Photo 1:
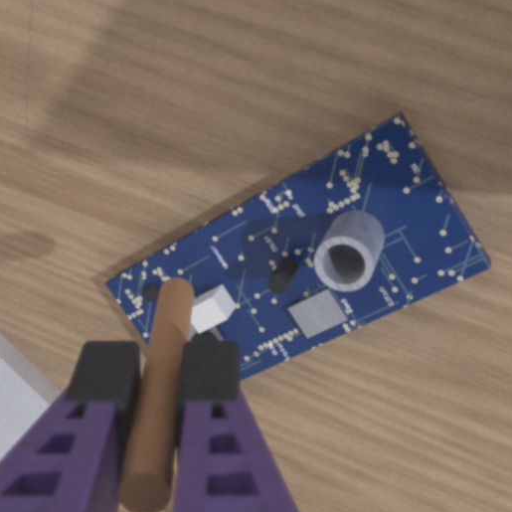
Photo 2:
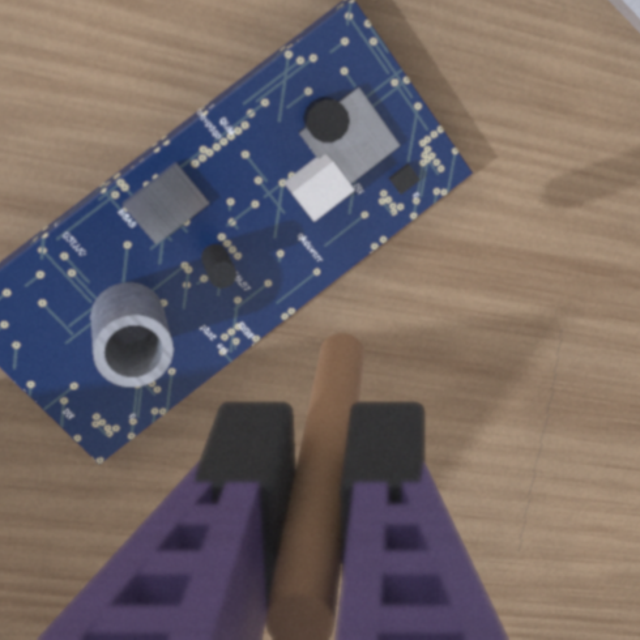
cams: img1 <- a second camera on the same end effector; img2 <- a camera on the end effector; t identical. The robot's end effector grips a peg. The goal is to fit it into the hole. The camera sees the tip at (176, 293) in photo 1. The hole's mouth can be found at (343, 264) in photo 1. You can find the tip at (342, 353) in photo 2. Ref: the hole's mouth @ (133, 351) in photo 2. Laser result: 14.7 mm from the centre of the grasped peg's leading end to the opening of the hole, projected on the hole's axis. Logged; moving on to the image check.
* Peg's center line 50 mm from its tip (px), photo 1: (147, 476)
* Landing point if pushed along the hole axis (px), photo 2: (318, 313)
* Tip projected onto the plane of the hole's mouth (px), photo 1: (205, 259)
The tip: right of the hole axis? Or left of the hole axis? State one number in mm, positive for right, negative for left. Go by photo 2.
25
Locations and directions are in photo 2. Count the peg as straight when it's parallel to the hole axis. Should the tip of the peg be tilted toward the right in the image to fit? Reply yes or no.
no
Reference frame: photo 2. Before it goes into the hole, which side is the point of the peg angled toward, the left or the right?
It's angled toward the right.
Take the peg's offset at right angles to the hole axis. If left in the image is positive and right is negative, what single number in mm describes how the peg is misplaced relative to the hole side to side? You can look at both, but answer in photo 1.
+26 mm
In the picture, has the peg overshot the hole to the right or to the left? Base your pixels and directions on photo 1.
It has overshot to the left.
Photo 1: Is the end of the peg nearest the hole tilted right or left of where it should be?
left
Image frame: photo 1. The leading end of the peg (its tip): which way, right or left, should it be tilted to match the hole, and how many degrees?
Right, 17°
